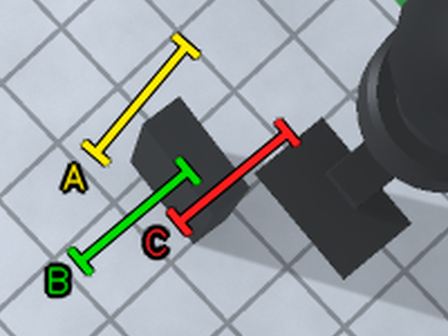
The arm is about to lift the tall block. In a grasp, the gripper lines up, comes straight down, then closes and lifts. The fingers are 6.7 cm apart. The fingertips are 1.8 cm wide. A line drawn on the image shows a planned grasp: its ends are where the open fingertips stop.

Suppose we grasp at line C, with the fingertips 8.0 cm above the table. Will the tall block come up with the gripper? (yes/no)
yes
